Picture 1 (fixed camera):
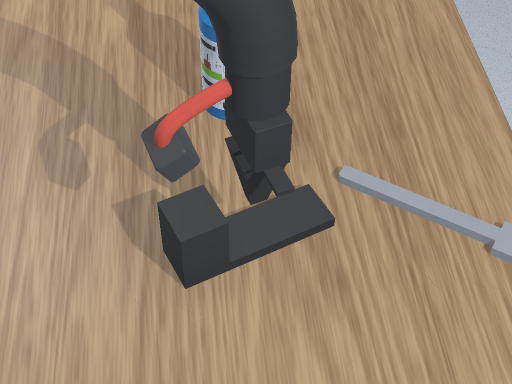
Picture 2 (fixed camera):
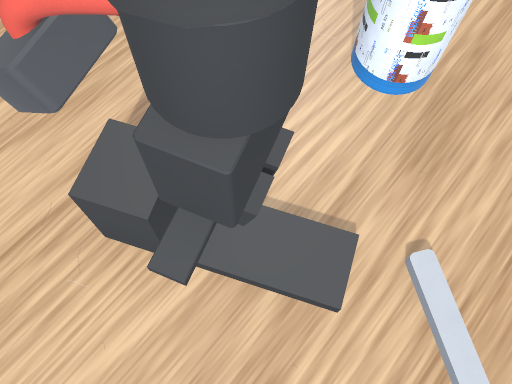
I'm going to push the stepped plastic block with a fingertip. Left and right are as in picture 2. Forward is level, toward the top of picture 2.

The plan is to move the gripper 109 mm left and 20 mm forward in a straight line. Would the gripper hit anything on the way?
Yes.
